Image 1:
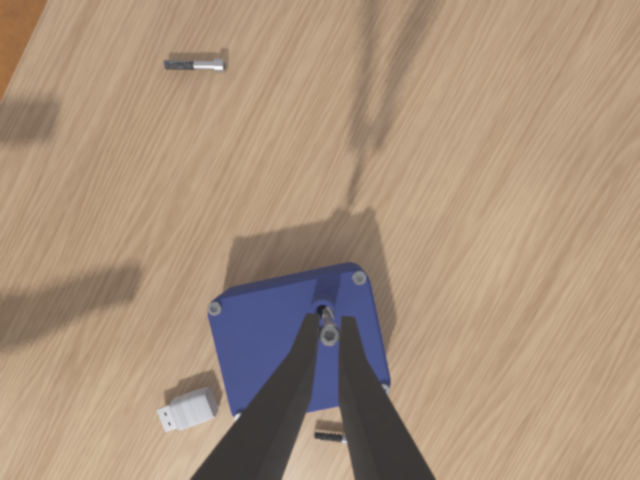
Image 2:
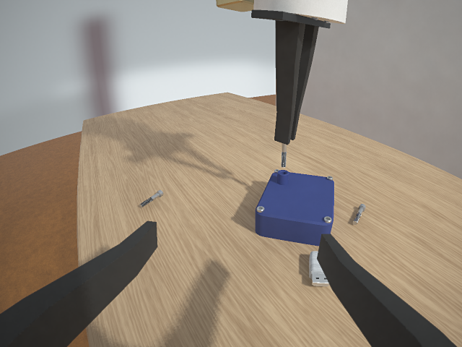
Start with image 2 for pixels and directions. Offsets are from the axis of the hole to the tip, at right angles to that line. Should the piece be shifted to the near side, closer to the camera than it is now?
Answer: Yes
